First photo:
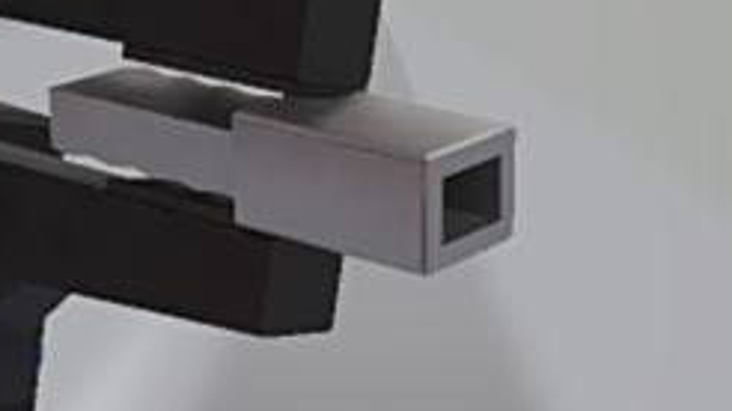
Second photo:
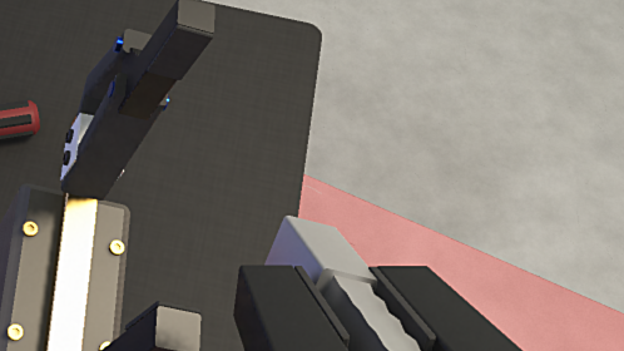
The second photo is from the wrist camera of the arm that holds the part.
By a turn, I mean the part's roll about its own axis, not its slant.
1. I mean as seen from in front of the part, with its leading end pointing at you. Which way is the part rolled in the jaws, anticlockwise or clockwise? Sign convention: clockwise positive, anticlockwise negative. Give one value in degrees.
-14
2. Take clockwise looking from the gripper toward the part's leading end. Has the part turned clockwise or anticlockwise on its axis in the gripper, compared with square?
clockwise
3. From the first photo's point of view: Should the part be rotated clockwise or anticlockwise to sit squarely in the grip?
clockwise
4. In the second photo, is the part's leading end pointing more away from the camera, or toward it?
away
